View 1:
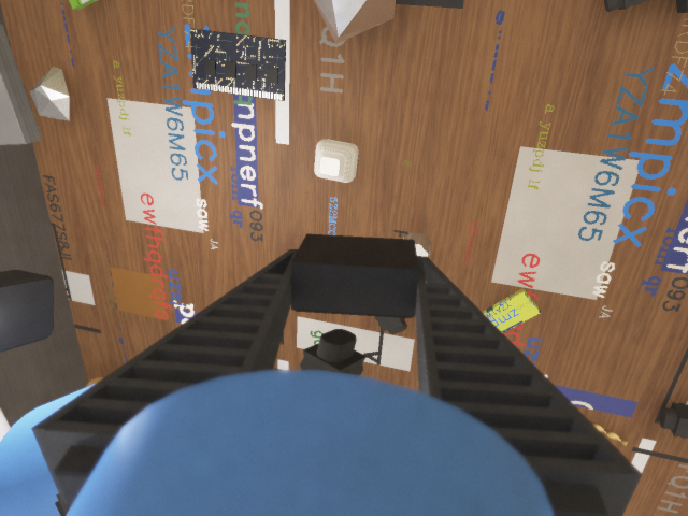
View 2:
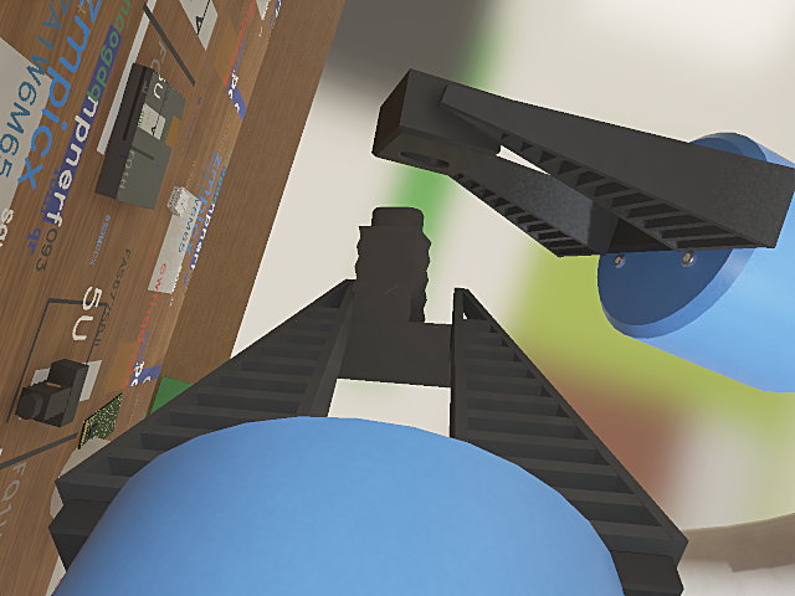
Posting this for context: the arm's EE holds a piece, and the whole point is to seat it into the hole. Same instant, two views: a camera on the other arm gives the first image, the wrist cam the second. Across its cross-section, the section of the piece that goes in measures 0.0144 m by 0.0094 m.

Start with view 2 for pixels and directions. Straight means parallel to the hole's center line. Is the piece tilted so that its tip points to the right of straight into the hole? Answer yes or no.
no

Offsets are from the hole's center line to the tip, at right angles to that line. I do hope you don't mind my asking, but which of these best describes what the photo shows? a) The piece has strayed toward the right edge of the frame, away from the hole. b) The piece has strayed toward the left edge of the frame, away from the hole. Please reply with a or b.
b

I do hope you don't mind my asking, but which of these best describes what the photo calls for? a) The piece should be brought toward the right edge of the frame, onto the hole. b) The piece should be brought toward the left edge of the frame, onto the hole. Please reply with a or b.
a

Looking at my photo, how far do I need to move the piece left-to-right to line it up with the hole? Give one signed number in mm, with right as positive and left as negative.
+4 mm

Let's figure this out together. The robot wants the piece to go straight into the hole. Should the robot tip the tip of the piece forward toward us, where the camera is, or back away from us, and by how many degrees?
Forward toward us, 9 degrees.

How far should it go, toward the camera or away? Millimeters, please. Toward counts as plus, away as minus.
-12 mm

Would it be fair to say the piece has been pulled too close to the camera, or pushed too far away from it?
pulled
